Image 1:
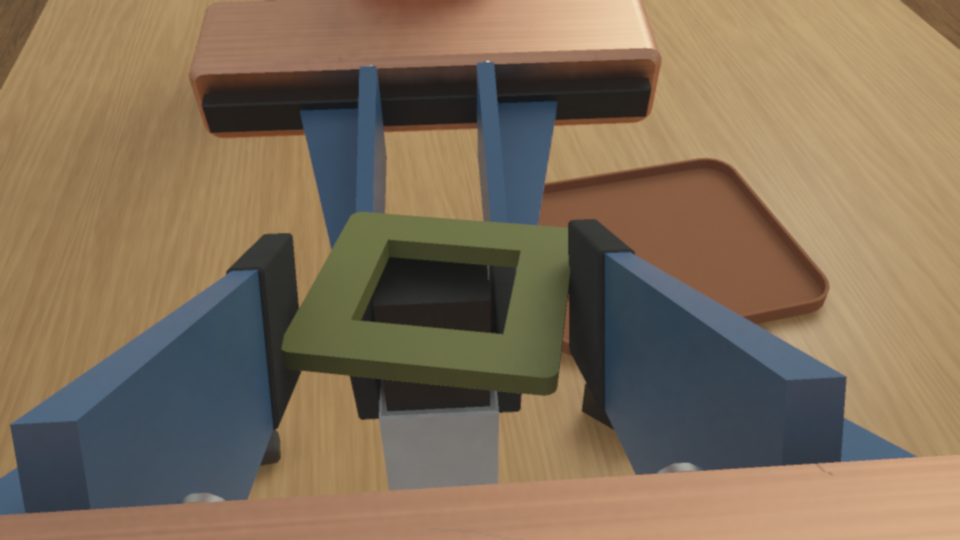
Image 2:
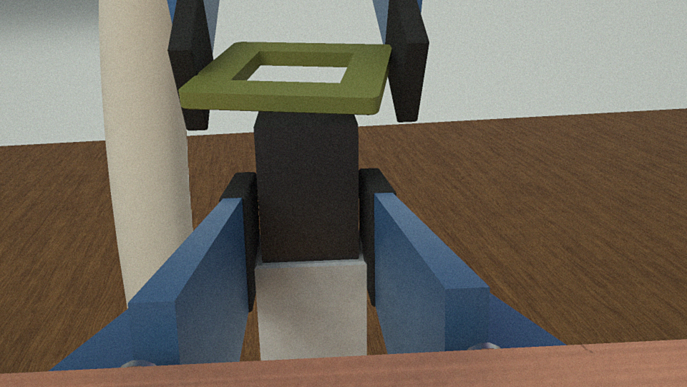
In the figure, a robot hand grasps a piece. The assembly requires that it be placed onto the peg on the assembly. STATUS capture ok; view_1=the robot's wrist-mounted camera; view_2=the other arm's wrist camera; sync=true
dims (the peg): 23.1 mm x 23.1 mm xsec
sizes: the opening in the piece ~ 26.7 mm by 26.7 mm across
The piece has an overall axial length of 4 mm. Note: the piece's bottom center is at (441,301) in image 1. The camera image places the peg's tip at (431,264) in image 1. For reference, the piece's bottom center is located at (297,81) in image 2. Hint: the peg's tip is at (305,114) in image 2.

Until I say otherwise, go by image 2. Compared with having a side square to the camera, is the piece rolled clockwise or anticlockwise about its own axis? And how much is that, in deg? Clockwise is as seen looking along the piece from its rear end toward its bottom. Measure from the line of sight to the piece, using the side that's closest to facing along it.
13 degrees clockwise
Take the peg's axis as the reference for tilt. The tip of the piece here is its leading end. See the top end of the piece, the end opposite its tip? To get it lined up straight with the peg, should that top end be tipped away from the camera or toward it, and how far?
Away from the camera, 8 degrees.
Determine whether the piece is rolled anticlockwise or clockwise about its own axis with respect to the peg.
clockwise
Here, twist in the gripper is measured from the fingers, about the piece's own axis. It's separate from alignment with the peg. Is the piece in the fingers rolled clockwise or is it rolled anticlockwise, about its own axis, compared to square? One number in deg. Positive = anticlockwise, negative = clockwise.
-13
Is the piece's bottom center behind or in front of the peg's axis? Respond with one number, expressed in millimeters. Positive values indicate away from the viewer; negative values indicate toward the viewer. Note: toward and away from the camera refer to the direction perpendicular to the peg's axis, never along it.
16.5
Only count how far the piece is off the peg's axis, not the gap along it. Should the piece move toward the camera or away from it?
toward
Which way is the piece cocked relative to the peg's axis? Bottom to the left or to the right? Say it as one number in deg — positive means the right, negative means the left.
1
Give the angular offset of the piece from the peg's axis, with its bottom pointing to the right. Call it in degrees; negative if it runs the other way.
1
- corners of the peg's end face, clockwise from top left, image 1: (376,230), (483,226), (490,300), (372,305)
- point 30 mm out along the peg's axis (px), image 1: (423,141)
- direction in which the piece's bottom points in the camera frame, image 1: [0.00, 0.83, 0.56]
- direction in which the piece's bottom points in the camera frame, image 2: [0.02, 0.88, 0.47]
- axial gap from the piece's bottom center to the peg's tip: 5.3 mm
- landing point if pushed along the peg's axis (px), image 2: (297,101)
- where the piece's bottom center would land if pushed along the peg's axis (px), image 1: (442,321)
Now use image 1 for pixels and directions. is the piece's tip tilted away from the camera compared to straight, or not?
no
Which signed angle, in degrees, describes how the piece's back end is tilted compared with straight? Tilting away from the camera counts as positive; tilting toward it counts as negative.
+8°
